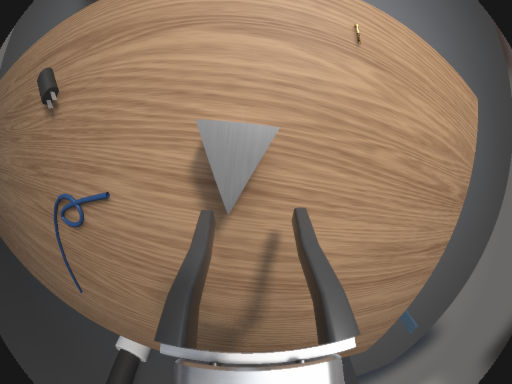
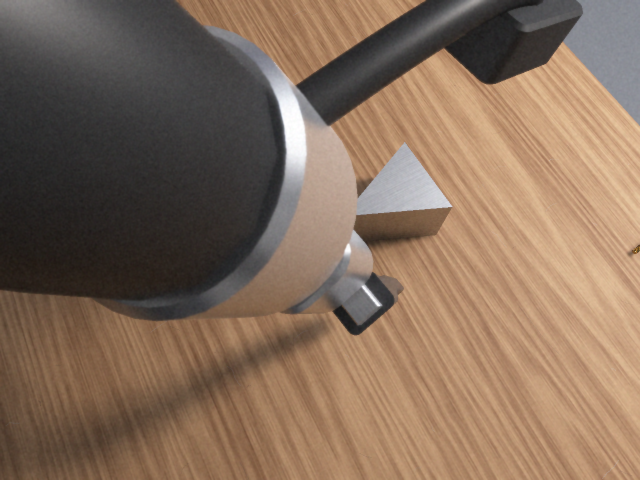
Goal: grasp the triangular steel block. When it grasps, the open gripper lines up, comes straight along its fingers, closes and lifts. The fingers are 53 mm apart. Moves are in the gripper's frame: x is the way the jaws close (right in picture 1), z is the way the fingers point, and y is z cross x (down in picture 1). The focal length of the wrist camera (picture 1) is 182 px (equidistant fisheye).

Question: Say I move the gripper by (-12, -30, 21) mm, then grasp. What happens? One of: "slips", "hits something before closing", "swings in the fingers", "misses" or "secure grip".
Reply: secure grip

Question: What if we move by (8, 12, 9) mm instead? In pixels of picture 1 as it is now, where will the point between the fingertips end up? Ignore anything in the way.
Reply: (264, 217)

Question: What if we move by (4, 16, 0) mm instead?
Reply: (258, 230)

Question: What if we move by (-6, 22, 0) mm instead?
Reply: (245, 235)

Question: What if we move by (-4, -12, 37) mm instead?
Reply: (247, 170)

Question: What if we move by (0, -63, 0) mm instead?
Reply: (251, 125)

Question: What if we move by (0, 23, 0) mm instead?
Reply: (254, 235)
